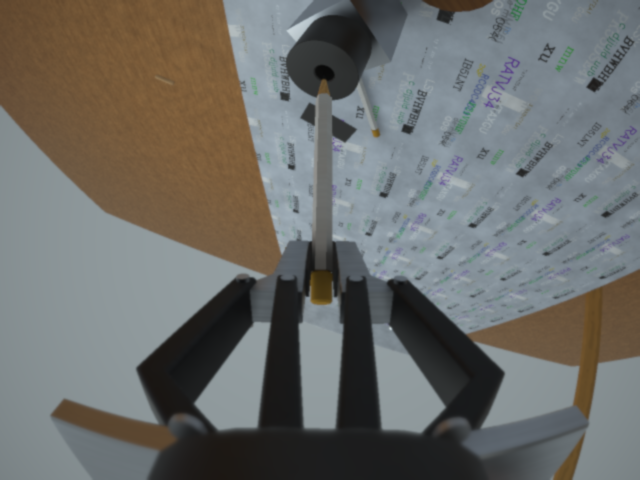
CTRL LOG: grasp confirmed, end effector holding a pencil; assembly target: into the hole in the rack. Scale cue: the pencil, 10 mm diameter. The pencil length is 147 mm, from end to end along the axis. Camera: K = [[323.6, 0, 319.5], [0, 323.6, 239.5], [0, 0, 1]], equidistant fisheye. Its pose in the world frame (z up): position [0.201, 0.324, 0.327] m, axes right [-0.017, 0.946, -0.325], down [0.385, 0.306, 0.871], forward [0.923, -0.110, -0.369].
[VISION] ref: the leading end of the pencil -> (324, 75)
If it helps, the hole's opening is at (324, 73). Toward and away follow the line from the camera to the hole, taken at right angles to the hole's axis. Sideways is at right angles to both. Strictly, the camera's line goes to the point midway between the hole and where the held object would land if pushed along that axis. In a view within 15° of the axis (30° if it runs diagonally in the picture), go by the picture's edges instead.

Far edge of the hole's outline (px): (320, 80)
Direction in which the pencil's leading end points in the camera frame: [0.01, -0.93, 0.36]
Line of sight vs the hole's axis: 41 deg
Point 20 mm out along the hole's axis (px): (314, 90)
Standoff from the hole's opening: 10.7 mm
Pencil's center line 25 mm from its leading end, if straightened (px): (311, 98)
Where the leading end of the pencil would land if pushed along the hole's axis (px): (329, 66)
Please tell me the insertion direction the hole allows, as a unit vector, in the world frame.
[0.00, 0.00, -1.00]
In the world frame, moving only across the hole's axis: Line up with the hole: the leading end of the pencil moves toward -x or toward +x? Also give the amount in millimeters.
+x, 7.1 mm
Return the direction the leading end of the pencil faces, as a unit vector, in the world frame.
[-0.03, -0.31, -0.95]
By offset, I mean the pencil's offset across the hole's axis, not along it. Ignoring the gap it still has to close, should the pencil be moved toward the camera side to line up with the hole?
No
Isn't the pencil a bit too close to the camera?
Yes
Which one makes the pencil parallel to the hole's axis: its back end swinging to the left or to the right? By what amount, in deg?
Left, 18 deg
